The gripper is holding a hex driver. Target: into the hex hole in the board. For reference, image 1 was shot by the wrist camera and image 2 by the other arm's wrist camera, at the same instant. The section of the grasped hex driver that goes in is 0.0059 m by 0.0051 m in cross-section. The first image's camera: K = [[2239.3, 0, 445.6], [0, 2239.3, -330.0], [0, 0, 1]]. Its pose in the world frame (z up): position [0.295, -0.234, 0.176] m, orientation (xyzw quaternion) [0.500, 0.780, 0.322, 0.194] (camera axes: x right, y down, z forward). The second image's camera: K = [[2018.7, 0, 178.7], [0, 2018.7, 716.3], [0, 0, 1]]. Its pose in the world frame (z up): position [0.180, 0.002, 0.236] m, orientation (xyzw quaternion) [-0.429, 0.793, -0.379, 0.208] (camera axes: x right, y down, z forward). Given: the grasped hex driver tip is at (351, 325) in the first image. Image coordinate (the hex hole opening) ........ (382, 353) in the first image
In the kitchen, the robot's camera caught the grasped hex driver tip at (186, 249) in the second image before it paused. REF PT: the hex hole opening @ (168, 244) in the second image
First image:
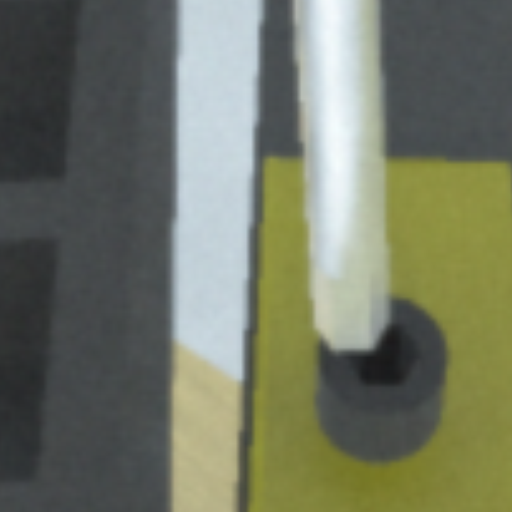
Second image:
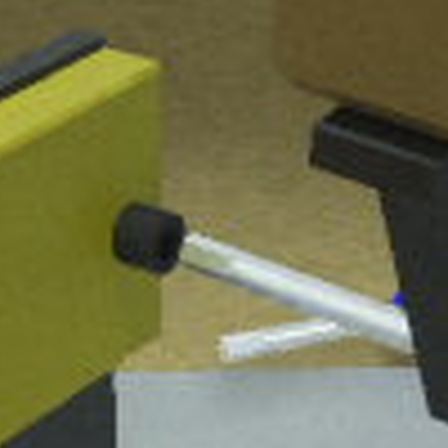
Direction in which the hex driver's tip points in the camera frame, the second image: [-0.85, -0.40, 0.35]
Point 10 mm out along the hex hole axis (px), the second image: (217, 259)
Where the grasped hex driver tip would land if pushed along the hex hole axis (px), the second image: (176, 246)
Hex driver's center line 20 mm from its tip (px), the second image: (289, 288)
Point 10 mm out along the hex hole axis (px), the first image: (387, 287)
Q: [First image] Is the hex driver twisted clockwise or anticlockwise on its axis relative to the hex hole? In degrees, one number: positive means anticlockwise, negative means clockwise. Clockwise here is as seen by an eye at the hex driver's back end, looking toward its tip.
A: 3
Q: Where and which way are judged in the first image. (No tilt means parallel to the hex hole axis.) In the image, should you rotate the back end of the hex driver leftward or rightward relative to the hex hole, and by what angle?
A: Rightward, 3°
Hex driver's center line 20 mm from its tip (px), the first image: (344, 163)
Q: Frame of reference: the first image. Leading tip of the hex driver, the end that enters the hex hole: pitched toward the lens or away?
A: Toward the lens
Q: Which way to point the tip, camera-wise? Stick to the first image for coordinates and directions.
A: Away from the camera.
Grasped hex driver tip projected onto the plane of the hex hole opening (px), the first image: (351, 337)
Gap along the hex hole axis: 1.9 mm
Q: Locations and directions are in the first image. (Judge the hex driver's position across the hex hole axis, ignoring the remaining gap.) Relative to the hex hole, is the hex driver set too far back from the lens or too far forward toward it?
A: Too far back from the lens, 1.3 mm.
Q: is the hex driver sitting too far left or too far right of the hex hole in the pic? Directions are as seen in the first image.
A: too far left
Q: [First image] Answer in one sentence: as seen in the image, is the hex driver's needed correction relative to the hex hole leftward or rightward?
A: Its needed correction is rightward.
